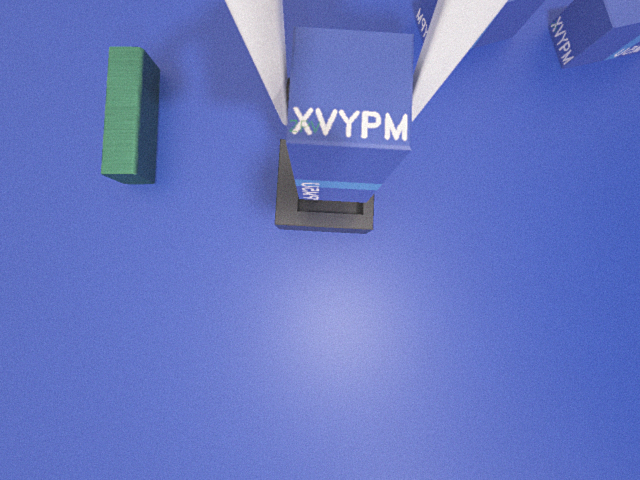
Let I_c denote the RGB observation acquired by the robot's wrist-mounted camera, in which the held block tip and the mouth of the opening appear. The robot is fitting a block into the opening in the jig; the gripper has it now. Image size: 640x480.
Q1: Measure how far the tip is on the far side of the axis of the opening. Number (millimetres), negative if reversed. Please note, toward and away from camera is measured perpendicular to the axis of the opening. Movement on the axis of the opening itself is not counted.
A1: 0.3
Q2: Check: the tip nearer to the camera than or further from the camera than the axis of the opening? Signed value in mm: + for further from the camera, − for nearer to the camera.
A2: 0.3
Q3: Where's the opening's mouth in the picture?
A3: (331, 180)
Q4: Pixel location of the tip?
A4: (334, 168)
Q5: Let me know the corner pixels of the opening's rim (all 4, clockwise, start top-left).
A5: (300, 147), (365, 150), (363, 214), (297, 211)
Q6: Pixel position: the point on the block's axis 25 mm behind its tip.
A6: (337, 152)
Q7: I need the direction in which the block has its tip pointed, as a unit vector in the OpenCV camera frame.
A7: [-0.02, 0.09, 1.00]
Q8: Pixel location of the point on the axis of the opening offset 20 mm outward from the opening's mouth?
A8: (333, 171)
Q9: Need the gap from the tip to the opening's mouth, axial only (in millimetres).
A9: 23.8 mm
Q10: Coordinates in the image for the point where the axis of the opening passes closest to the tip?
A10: (334, 169)
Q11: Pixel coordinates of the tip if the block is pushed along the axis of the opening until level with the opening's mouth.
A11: (331, 180)
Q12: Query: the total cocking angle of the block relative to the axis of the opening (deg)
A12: 0 degrees
